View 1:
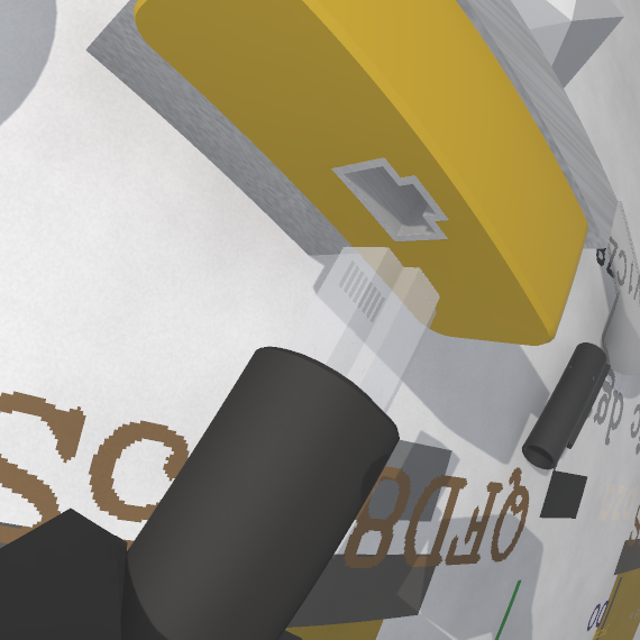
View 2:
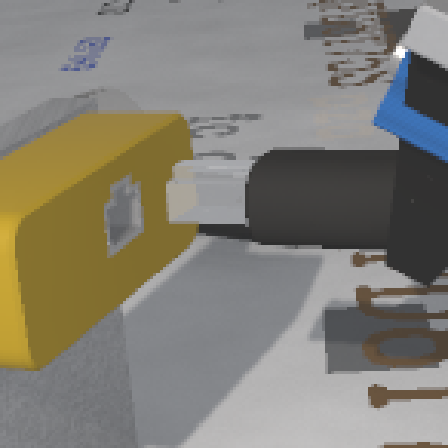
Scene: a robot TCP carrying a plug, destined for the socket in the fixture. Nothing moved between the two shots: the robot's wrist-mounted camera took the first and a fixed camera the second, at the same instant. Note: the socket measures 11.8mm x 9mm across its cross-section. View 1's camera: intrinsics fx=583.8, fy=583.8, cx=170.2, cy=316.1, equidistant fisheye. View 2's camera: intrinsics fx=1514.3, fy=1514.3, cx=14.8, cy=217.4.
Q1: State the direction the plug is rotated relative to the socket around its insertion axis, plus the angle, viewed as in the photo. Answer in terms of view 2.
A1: clockwise, 4°
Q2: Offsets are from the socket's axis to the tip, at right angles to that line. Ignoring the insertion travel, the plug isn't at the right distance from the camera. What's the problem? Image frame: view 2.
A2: It's too far from the camera.
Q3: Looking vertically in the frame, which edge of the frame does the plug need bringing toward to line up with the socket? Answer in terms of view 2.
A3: The bottom edge
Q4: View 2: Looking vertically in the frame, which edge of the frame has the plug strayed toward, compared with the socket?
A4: The top edge
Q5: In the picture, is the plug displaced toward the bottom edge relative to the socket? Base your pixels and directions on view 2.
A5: No
